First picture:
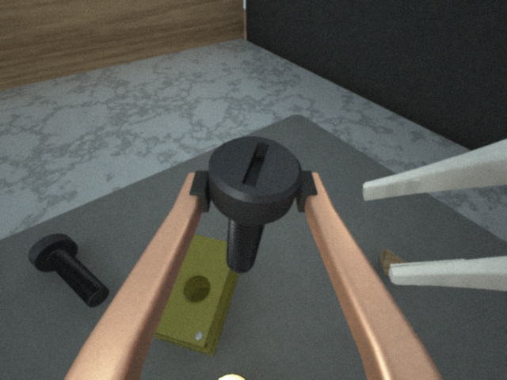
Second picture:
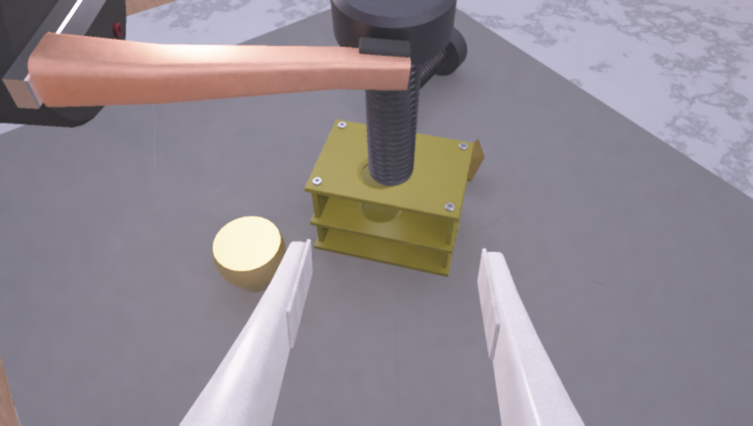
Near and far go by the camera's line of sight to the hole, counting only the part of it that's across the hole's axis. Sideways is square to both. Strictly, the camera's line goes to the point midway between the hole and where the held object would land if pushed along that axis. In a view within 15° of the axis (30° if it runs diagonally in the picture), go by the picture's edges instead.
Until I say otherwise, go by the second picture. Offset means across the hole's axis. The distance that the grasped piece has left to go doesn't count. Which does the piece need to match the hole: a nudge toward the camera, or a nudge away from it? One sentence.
It needs a nudge away from the camera.
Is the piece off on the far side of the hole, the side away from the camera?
No
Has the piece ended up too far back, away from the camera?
No
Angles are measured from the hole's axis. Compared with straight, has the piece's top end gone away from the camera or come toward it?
Toward
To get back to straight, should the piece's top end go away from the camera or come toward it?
Away
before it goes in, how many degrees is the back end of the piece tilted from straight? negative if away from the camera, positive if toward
+6.5°
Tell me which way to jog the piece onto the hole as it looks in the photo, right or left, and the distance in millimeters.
Left, 5.0 millimeters
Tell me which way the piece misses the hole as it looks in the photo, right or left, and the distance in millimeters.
Right, 5.0 millimeters
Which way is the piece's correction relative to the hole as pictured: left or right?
Left
